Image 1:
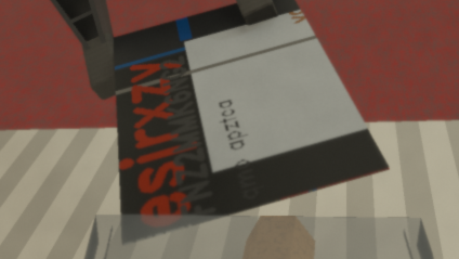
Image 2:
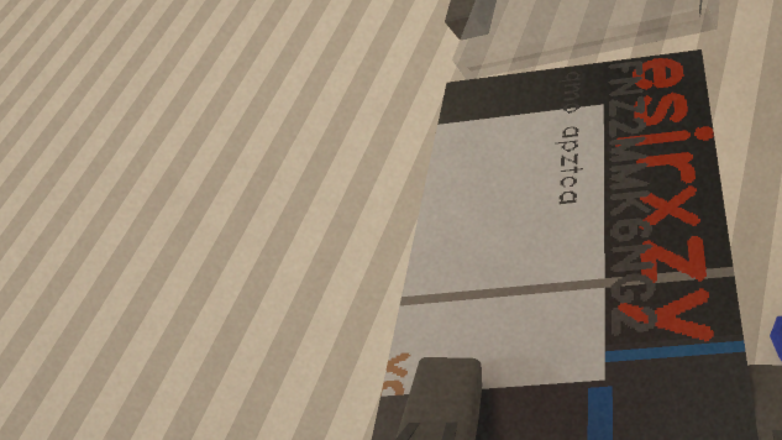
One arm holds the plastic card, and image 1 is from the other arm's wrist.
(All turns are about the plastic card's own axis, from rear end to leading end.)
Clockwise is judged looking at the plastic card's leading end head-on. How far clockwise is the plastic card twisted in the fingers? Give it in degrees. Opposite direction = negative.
10.6
